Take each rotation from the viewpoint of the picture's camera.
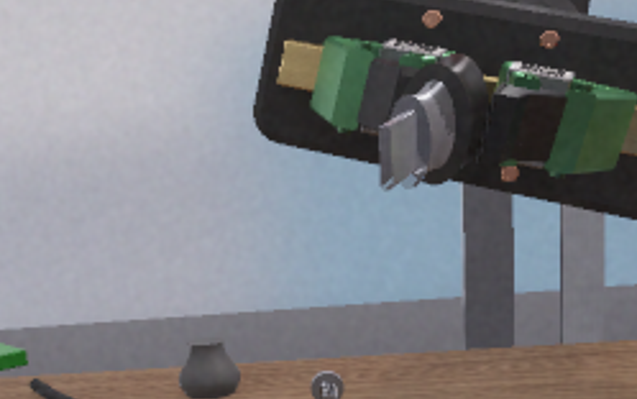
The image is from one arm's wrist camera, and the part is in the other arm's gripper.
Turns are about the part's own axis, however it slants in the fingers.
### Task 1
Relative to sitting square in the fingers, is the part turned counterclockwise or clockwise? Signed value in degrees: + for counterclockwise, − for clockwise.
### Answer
+16

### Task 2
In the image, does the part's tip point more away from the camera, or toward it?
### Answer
toward
